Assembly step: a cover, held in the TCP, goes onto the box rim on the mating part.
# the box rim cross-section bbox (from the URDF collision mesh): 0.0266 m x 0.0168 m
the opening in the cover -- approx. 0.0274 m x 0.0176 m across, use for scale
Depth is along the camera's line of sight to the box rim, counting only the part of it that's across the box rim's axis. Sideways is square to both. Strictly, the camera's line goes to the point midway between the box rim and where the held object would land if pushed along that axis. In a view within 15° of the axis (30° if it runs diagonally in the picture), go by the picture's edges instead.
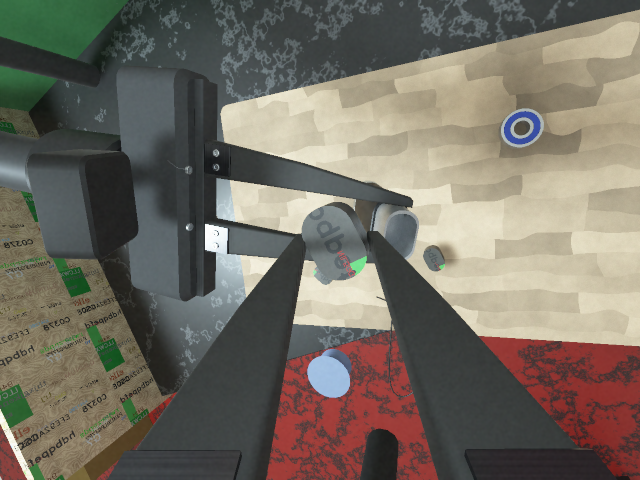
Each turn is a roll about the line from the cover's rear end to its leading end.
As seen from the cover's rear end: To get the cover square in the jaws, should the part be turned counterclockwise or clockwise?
Clockwise

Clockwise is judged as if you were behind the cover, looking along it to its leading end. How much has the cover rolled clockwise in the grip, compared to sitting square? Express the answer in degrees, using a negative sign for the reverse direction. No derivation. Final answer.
-26

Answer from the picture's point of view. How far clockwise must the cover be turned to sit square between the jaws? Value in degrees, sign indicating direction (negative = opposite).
26
